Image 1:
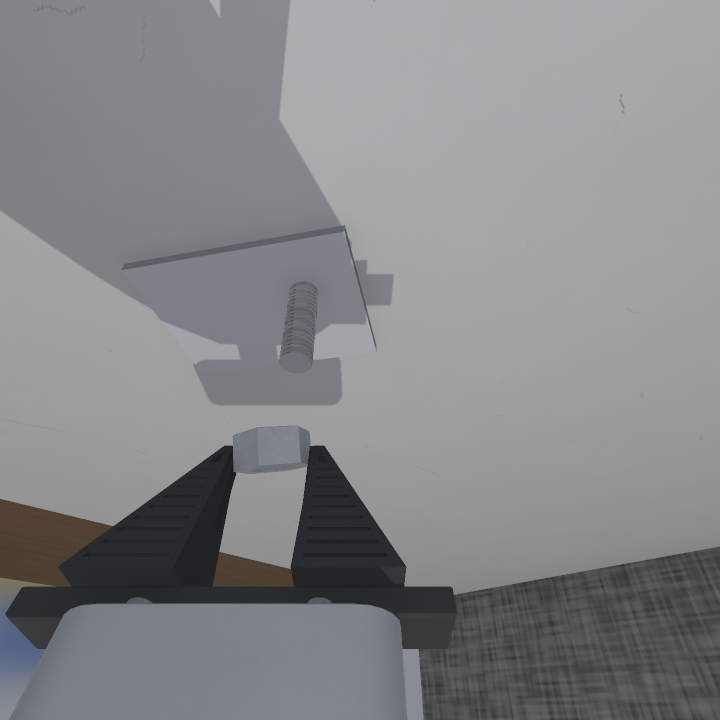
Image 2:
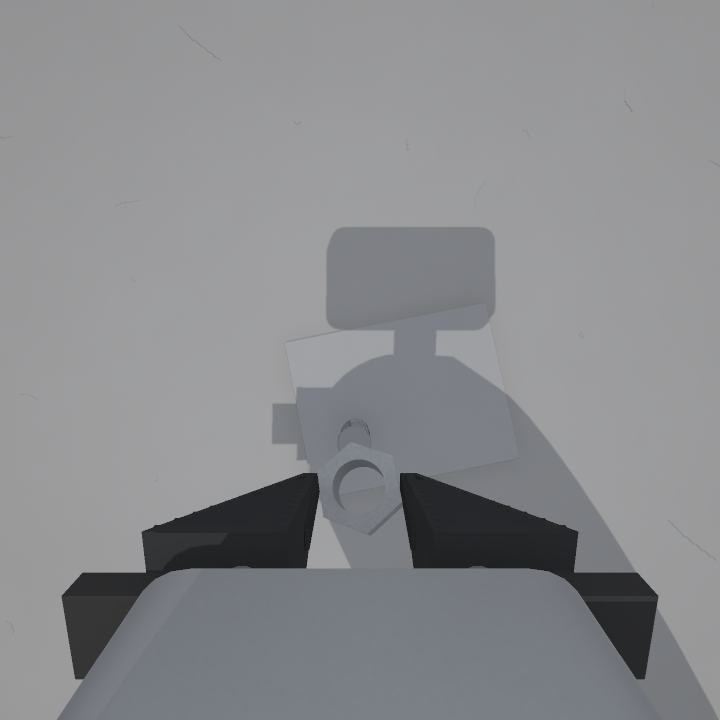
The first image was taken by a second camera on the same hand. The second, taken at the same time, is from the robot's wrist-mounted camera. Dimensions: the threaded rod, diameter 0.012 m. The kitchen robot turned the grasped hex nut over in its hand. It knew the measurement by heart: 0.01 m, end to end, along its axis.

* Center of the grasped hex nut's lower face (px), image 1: (272, 432)
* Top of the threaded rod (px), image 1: (295, 364)
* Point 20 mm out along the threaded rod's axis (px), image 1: (289, 412)
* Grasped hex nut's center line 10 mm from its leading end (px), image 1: (274, 467)
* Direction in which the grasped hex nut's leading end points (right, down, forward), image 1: [-0.12, -0.94, 0.32]
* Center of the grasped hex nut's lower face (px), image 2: (363, 491)
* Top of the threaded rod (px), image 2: (354, 443)
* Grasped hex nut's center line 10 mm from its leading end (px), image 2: (358, 486)
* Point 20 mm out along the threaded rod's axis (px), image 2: (353, 451)
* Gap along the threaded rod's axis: 32 mm
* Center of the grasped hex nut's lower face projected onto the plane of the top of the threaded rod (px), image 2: (362, 469)
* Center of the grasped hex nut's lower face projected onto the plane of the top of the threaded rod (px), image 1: (284, 348)

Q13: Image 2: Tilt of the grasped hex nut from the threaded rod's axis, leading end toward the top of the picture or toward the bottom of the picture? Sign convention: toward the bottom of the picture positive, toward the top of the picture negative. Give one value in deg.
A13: 20

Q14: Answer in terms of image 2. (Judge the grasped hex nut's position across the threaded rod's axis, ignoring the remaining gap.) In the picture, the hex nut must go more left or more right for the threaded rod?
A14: More left

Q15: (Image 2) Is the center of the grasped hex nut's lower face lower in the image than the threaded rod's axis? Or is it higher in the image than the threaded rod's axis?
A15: Lower

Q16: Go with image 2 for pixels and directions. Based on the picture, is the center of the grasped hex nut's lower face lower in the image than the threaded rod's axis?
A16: Yes
